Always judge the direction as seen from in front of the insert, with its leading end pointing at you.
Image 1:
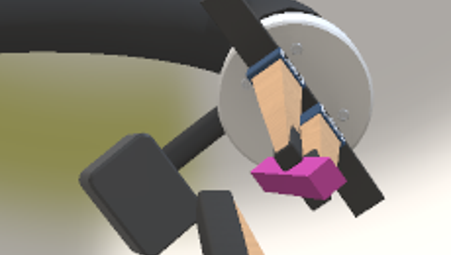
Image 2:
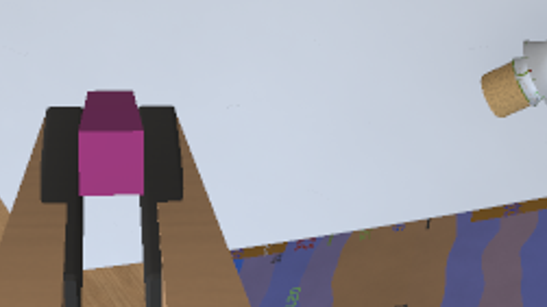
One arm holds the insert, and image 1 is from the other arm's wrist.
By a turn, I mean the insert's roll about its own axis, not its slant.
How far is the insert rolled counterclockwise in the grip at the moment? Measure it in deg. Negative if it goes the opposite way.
0
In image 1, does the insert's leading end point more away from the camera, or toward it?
Toward
